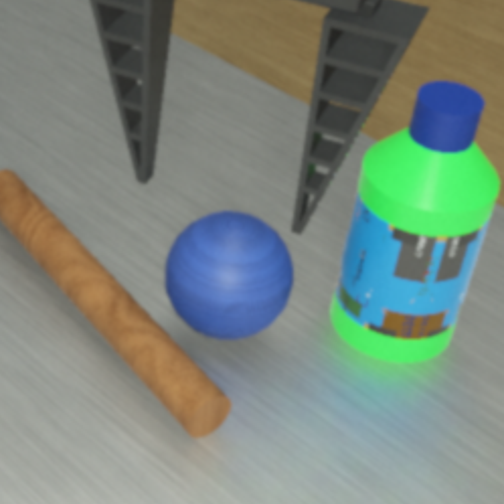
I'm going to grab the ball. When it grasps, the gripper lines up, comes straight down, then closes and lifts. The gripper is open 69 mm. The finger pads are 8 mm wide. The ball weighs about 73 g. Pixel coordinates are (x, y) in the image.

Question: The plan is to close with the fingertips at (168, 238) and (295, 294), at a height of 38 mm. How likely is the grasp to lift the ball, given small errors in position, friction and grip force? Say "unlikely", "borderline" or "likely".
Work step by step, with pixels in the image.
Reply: Way in: clear.
The fingers overlap it by 24 mm from their tips.
Width at the pads: 59 mm
Once gripped, the pads press on it about 10° from head-on.
Weight: about 73 g
Center of mass: (228, 275), 1 mm horizontally from the middle of where it's gripped
The pads can hold that.
Answer: likely
